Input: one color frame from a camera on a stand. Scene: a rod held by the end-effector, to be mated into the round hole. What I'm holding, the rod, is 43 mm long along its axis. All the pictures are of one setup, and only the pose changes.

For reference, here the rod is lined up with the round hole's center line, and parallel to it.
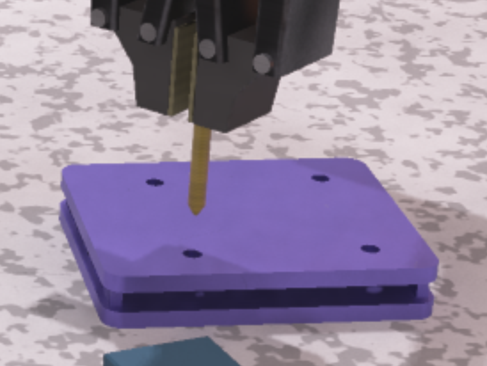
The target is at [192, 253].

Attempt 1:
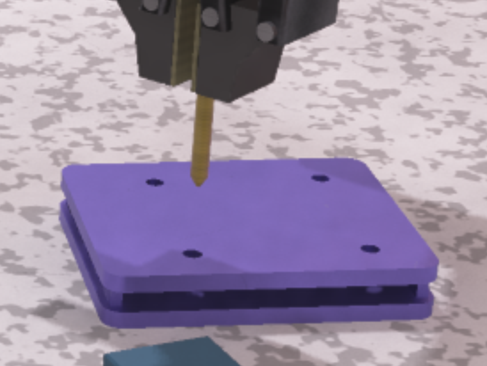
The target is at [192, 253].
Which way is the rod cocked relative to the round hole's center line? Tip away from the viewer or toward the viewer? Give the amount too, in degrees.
0°

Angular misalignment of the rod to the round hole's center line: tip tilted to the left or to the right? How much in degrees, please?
0°

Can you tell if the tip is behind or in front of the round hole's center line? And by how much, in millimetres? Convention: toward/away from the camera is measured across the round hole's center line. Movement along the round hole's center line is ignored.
Behind, 0.2 mm
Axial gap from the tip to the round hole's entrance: 18.6 mm

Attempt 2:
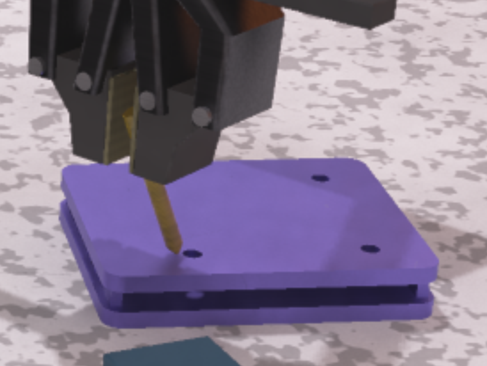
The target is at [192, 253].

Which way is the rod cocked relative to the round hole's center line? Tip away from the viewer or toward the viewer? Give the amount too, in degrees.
Away, 9°

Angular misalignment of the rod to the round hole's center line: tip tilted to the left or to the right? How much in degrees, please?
Right, 19°

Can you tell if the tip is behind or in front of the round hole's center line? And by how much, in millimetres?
In front, 1.0 mm
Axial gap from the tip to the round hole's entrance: 0.4 mm

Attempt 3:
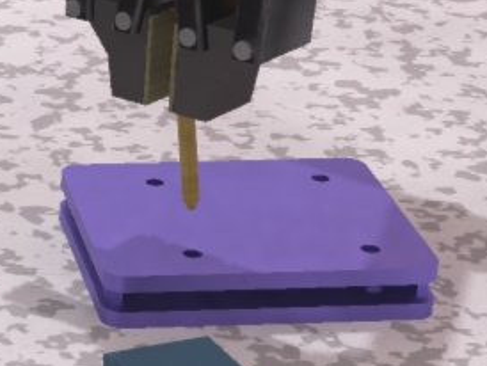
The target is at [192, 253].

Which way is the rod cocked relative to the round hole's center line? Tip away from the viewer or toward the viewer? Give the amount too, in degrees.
Toward, 7°

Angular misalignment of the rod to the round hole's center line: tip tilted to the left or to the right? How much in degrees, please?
Right, 8°
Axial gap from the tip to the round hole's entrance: 12.1 mm

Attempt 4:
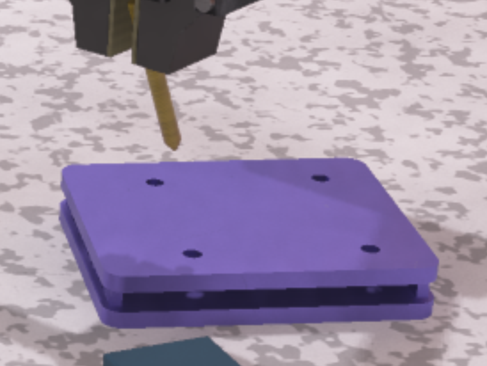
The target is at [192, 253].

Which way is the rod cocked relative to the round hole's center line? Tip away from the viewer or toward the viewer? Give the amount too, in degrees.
Away, 9°

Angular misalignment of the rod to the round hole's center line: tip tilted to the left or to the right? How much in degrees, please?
Right, 16°

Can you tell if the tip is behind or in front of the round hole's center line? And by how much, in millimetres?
Behind, 1.6 mm
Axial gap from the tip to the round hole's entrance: 27.4 mm

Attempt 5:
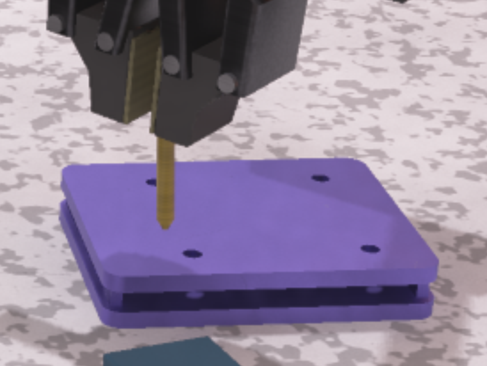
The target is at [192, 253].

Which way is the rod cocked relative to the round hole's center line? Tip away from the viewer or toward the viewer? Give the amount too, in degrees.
Toward, 7°

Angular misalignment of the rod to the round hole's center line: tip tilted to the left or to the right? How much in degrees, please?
Right, 4°

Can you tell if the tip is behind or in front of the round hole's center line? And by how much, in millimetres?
In front, 8.4 mm
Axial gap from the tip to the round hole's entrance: 10.0 mm

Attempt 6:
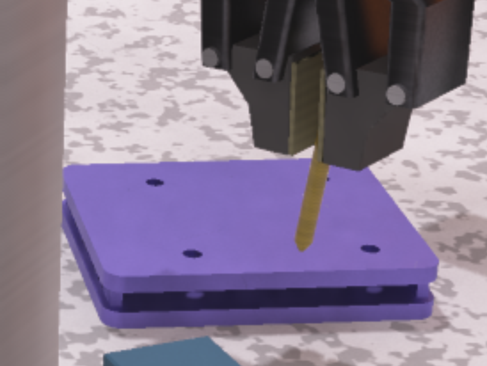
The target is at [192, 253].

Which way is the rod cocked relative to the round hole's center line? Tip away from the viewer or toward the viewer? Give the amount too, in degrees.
Away, 4°

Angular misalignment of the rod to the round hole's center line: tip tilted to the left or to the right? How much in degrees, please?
Left, 6°

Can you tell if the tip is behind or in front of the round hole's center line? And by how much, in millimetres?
In front, 15.3 mm
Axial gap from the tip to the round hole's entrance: 10.6 mm
